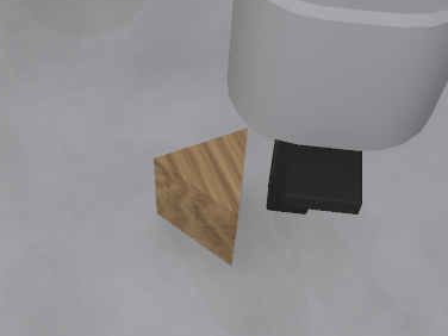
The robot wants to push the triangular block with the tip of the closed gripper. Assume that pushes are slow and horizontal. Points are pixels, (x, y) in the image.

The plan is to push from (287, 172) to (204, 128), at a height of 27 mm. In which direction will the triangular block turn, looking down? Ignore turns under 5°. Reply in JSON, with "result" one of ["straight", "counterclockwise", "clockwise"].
{"result": "counterclockwise"}
